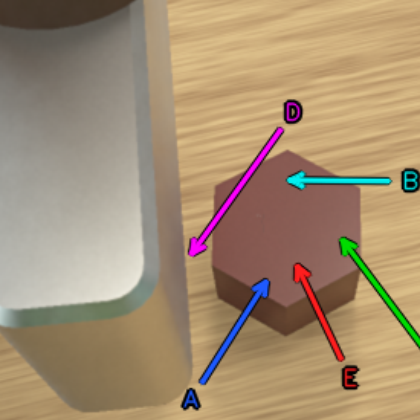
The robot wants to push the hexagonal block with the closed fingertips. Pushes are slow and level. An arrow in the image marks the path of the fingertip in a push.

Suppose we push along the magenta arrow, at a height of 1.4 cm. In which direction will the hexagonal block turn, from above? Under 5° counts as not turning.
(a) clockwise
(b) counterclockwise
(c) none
b
